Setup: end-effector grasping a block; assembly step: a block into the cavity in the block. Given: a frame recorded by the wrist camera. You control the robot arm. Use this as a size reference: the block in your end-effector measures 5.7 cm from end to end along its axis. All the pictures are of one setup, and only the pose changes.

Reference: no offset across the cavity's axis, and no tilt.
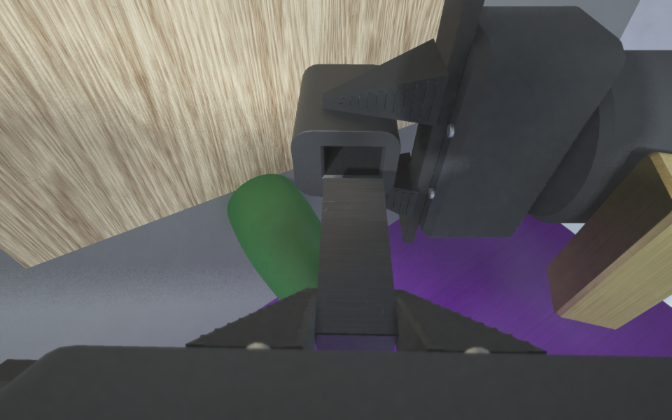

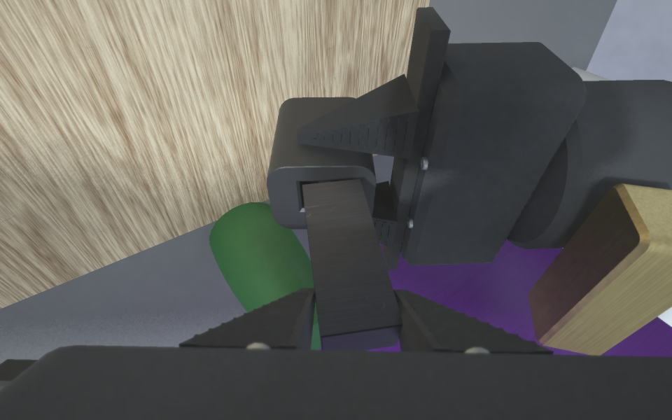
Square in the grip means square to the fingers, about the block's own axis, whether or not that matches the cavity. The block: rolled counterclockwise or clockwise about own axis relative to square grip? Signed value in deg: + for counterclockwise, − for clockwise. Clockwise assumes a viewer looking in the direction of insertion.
0
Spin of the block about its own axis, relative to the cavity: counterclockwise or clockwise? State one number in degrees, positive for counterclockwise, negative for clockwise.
0
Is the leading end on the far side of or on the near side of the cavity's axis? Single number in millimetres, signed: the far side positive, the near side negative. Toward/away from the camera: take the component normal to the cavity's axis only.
-6.6

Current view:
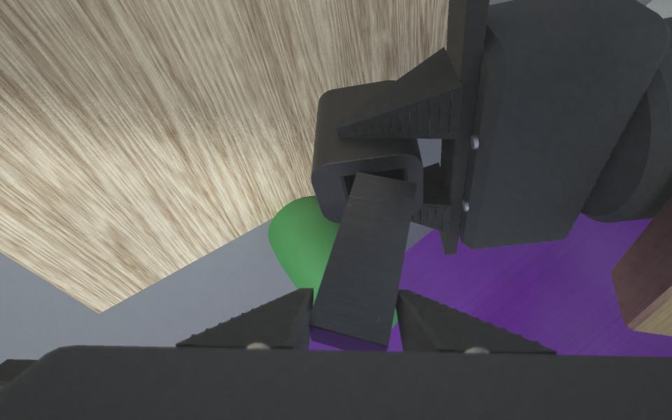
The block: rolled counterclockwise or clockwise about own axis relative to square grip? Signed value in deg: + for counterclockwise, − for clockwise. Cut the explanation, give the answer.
0
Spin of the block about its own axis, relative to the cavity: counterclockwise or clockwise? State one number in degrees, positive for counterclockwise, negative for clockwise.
-11
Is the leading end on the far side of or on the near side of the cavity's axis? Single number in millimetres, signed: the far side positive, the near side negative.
-5.7

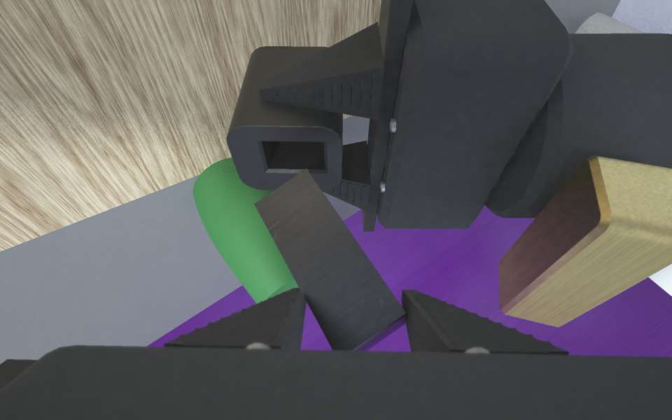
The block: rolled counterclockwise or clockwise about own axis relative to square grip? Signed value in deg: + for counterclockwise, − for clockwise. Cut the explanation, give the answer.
18
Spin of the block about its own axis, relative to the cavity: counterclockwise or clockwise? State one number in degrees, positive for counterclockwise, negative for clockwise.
19
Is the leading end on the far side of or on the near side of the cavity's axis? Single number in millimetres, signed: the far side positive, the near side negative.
-0.1

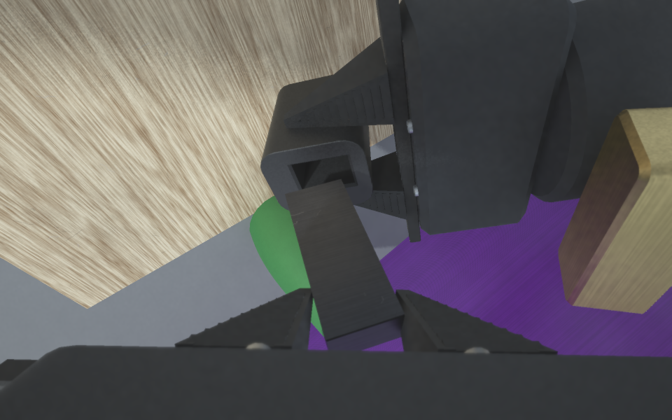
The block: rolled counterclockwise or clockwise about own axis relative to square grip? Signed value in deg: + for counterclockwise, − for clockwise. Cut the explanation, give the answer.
6
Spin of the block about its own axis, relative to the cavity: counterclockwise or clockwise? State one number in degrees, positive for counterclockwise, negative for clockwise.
-8
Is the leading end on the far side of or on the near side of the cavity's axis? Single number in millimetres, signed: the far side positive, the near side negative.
-1.0

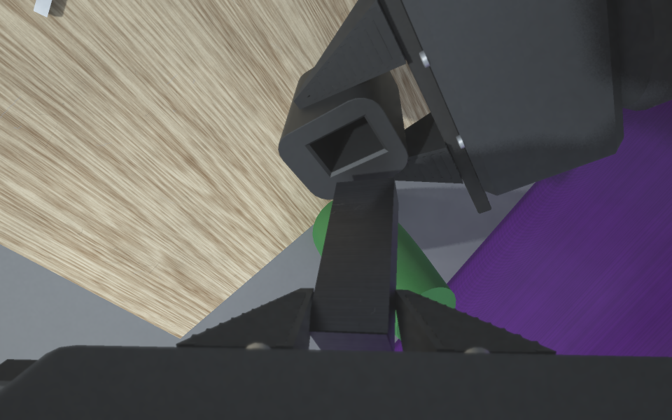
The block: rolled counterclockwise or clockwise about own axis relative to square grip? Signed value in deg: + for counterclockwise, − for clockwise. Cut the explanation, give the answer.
14
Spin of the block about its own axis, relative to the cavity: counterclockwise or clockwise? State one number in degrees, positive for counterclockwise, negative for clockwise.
-18
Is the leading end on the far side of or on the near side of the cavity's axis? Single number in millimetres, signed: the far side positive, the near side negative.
14.0

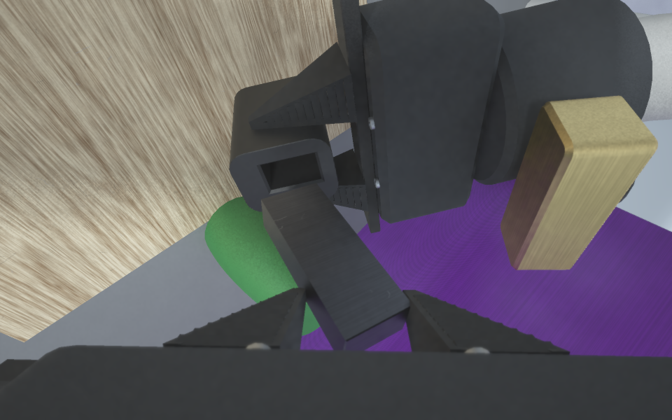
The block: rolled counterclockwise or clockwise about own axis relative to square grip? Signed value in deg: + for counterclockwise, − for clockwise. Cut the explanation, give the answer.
-5
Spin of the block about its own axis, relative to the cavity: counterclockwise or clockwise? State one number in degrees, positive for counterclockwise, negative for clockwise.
-15
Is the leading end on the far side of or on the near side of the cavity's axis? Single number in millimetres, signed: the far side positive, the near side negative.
-5.7

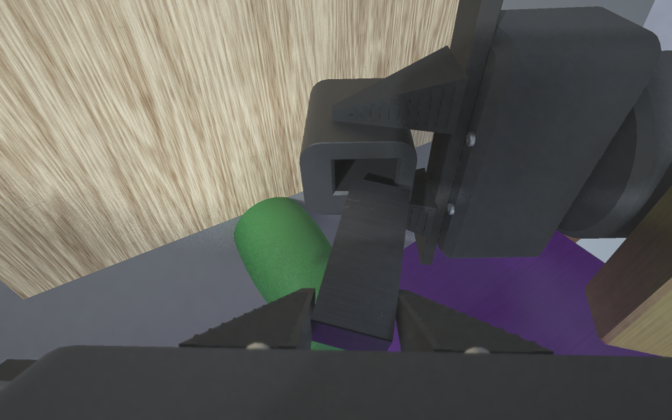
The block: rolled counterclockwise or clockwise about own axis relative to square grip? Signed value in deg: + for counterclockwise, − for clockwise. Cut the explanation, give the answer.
-5
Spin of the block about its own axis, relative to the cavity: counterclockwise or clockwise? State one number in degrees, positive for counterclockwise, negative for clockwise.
-7
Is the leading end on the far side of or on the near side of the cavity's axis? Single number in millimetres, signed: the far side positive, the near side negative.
5.7
